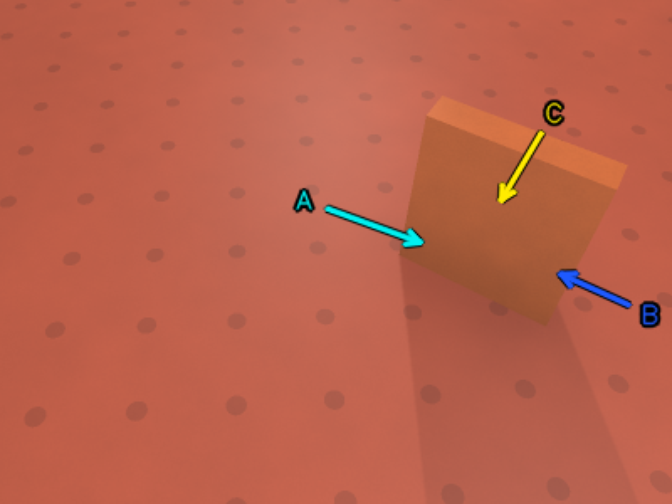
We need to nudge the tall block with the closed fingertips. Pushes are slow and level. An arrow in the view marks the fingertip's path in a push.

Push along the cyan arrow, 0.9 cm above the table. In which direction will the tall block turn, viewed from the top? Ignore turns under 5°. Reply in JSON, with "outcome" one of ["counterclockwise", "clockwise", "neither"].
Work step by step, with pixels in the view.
The push goes from (327, 208) to (420, 242).
In the view, it goes mostly right.
The center of mass is at (496, 216). Projected to the push's height, it's at (480, 264).
The push's line passes through the center of mass.
Pushing right, through the center of mass, slides it with almost no turn.
Answer: {"outcome": "neither"}
